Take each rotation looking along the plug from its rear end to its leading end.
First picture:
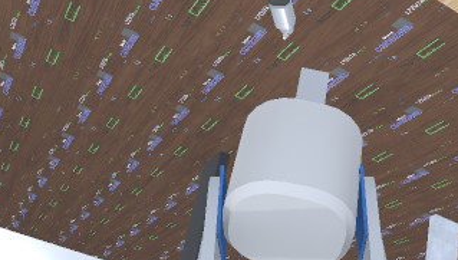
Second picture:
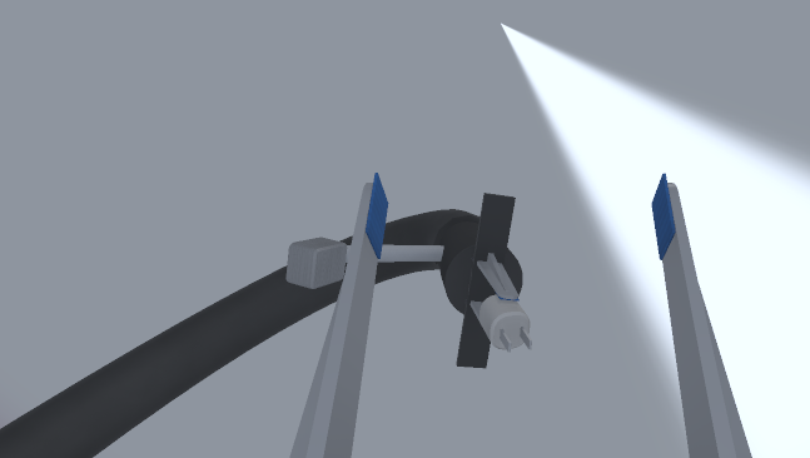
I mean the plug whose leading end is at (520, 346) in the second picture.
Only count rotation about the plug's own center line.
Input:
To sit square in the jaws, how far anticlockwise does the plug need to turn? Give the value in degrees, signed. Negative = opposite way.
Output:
9

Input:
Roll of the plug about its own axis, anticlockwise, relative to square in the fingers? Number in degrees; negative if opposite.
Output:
-9
